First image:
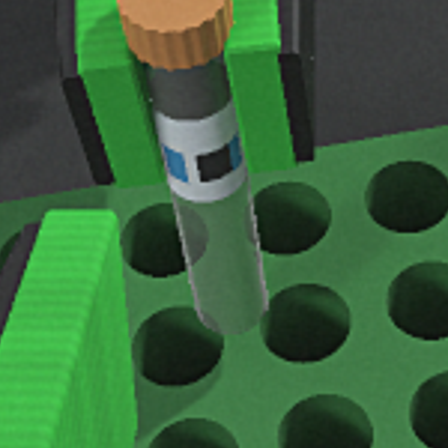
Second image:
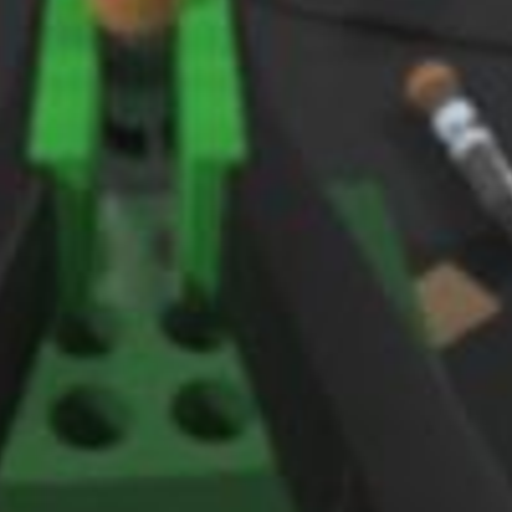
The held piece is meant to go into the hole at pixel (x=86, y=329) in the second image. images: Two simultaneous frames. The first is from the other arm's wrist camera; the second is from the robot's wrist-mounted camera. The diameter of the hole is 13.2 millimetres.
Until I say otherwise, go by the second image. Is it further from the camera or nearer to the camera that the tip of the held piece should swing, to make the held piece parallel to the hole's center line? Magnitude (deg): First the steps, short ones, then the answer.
Tip at [145, 296]
50 mm back along its center line: [137, 43]
If it were straight, that would be at [146, 31]
The difference has a component of 11.5 px nearer to the camera
At about 4.16 px/mm, that's 11.5 / 4.16 = 2.8 mm
Its tail end leans asin(2.8 / 50) = 3° that way, so its tip points further from the camera
Answer: 3 deg nearer
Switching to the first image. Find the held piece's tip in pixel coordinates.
[232, 307]
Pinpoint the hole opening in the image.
[305, 322]
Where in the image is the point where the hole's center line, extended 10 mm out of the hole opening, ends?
[298, 286]
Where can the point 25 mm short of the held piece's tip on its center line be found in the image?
[212, 197]
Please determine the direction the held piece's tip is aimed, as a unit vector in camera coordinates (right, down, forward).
[0.03, 0.60, 0.80]
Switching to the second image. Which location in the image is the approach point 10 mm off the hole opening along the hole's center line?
[84, 286]
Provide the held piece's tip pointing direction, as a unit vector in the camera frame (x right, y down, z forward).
[0.02, 0.83, 0.55]
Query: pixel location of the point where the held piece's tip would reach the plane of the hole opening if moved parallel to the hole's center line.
[144, 327]
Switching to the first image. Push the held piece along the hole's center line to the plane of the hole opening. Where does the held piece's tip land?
[239, 333]
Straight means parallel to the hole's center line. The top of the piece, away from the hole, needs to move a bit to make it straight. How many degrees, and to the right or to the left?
2° to the left
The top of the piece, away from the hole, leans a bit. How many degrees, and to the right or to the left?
2° to the right
